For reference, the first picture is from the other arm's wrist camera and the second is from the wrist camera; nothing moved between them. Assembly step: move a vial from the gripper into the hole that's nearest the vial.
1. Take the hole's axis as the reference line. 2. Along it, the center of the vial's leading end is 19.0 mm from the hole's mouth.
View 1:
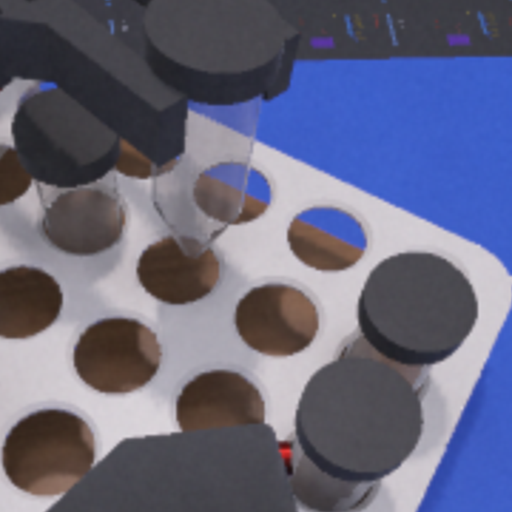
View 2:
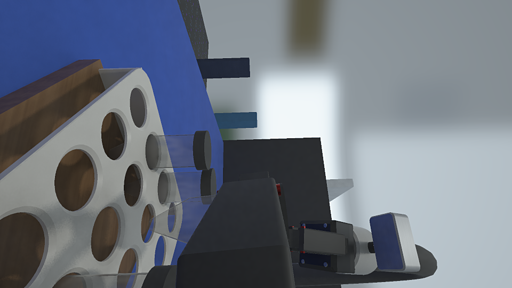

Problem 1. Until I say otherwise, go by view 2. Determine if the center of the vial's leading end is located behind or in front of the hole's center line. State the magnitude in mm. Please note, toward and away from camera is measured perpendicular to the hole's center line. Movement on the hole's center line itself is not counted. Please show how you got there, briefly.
View 2: tip at (151,224), hole at (110,233)
View 1: tip at (192,249), hole at (178,266)
Let g be the gap along the axis, d the offset away from view 2's camera, and s the offset downward in view 2
s ≈ -3.6 mm
In view 2 it looks 20.1 mm out along the axis: 0.88 g + 0.48 d + 0.01 s = 20.1
In view 1 it looks 5.0 mm out along the axis: 0.56 g - 0.82 d - 0.11 s = 5.0
Solving: g = 18.9 mm, d = 7.3 mm
So: behind, 7.3 mm

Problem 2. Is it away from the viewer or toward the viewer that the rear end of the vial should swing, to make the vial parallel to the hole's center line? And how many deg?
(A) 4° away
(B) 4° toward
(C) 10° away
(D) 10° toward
A

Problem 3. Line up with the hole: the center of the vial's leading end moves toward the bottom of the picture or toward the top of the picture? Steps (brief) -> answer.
Tip at (151,224), hole at (110,233)
Gap along the axis ≈ 19.0 mm
Pushed straight in, it lands at (117,226)
Its miss has a component of 6.8 px toward the top of the picture
Scale that way ≈ 1.92 px/mm
Offset = 6.8 / 1.92 = 3.5 mm
So: down

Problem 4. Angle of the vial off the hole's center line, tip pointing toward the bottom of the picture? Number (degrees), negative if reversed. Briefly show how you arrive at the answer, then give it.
Tip at (151,224)
50 mm back along its center line: (238,215)
If it were straight, that would be at (238,221)
The difference has a component of 5.8 px toward the top of the picture
At about 1.83 px/mm, that's 5.8 / 1.83 = 3.2 mm
Its rear end leans asin(3.2 / 50) = 4° that way, so its tip points toward the bottom of the picture
So: 4
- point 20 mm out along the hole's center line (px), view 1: (177,229)
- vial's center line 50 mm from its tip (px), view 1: (205,121)
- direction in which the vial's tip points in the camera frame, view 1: [-0.11, 0.46, 0.88]
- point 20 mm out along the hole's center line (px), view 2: (147,231)
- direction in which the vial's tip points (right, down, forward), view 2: [-0.99, 0.11, 0.03]
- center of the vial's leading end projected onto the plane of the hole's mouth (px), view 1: (191,282)
